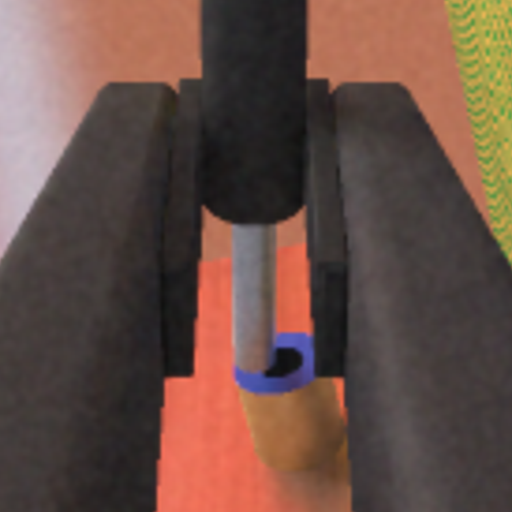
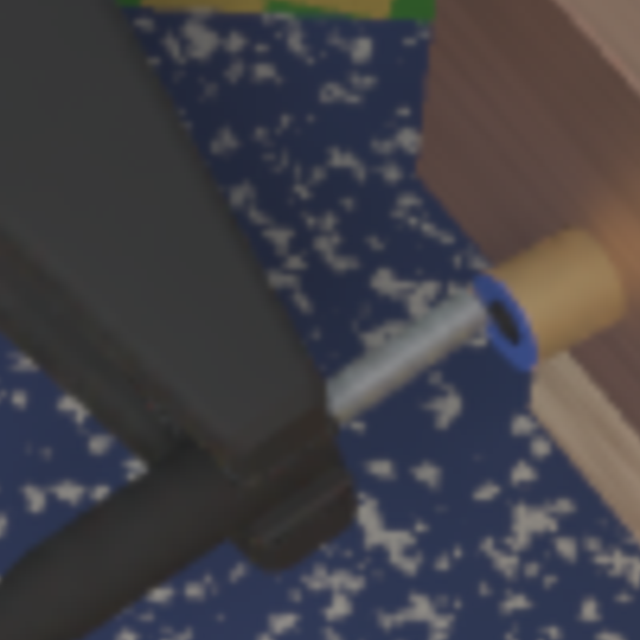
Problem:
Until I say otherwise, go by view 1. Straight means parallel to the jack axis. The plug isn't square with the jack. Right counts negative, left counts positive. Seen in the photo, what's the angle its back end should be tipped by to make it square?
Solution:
12°
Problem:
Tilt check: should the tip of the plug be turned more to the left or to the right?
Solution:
right
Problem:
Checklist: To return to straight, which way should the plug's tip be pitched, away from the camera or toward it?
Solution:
The tip should be pitched 2° toward the camera.
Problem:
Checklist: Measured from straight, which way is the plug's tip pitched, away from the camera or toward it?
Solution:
The tip is pitched 2° away from the camera.
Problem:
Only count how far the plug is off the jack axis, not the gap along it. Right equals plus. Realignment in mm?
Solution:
2.5 mm
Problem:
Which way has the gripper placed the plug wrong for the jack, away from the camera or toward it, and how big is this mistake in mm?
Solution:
Toward the camera, 1.3 mm.
